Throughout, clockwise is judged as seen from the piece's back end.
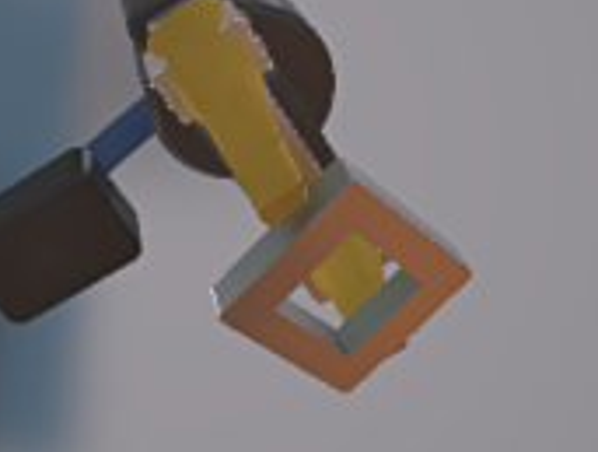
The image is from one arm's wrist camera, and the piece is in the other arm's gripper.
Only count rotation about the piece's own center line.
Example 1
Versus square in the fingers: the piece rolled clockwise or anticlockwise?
Clockwise
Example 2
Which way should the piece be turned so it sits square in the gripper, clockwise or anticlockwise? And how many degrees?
Anticlockwise, 16°
